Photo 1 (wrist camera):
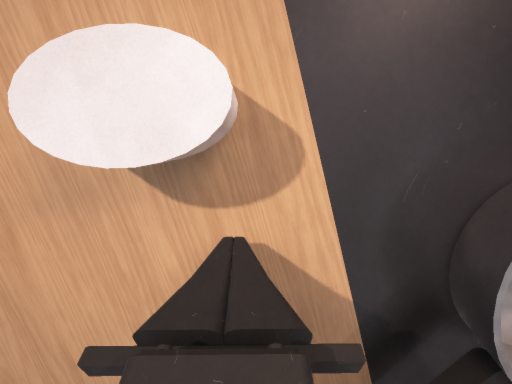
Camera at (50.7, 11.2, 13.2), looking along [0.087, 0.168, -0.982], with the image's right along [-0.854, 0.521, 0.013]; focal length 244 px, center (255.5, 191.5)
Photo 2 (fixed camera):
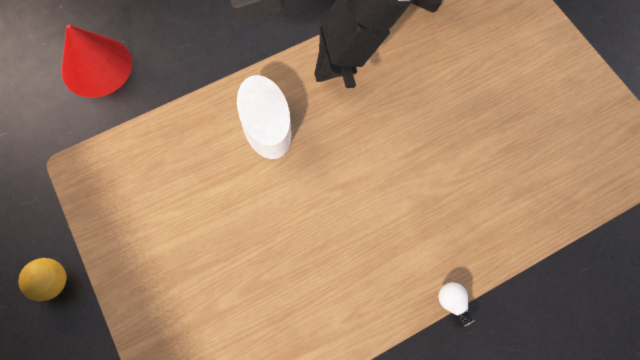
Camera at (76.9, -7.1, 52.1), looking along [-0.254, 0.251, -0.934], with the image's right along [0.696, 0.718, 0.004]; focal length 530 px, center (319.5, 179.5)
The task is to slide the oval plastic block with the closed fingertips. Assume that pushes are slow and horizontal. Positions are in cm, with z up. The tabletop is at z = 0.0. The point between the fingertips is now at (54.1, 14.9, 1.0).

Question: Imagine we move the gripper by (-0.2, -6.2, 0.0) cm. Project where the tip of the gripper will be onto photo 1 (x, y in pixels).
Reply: (169, 137)

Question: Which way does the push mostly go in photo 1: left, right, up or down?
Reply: up

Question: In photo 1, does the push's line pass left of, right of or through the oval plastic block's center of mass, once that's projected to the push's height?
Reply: Through it

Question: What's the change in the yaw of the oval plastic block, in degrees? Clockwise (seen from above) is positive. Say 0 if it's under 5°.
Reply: 0

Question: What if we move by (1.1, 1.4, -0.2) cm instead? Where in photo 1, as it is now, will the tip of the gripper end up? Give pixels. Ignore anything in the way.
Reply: (231, 269)
